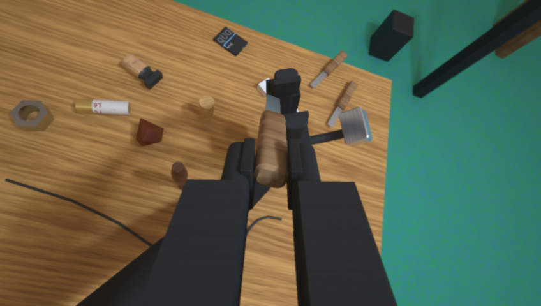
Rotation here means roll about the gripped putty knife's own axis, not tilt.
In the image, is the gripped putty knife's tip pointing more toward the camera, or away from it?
away
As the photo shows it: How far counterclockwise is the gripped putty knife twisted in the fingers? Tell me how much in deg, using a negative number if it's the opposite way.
-18
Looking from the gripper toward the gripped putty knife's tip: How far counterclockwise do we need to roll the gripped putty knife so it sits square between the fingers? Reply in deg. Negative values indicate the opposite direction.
18
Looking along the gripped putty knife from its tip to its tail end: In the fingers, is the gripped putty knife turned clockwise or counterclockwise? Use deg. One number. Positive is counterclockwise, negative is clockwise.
18
